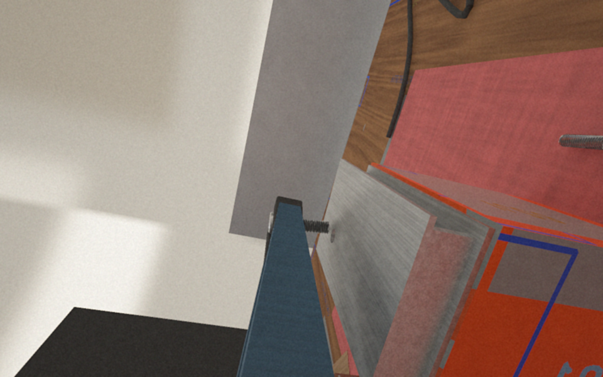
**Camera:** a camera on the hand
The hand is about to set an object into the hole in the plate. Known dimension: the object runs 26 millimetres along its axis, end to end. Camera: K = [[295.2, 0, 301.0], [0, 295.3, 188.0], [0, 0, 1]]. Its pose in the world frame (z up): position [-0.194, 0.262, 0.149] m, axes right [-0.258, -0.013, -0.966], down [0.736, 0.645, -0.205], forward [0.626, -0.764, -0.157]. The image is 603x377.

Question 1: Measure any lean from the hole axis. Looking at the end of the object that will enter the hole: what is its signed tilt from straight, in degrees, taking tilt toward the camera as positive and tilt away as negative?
5°
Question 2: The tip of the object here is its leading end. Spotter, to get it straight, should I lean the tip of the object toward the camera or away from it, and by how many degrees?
Away from the camera, 5°
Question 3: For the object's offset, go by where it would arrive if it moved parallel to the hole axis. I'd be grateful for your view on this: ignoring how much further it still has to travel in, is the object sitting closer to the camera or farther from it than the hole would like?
farther
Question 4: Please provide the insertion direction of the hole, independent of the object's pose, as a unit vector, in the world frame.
[0.00, 0.00, -1.00]
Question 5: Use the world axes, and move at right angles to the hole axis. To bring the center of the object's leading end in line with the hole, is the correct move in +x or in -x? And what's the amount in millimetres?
-x, 0.7 mm
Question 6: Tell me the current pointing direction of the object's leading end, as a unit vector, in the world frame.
[-0.13, -0.01, -0.99]
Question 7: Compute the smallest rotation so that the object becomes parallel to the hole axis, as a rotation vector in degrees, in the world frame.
[1, -8, 0]
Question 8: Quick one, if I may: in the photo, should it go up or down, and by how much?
Down, 3.2 mm
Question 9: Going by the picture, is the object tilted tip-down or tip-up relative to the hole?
tip-up
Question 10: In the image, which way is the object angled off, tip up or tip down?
Tip up
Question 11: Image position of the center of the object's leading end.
(328, 227)
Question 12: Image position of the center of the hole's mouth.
(332, 235)
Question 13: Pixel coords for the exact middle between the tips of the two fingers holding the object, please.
(284, 218)
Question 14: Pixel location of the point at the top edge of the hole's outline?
(334, 228)
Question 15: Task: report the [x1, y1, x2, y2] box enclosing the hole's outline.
[330, 228, 335, 243]
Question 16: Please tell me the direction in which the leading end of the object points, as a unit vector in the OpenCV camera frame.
[0.99, 0.10, 0.08]
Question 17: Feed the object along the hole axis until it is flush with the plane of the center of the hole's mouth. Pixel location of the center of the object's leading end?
(331, 228)
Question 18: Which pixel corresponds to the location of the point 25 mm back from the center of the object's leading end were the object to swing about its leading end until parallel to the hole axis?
(273, 216)
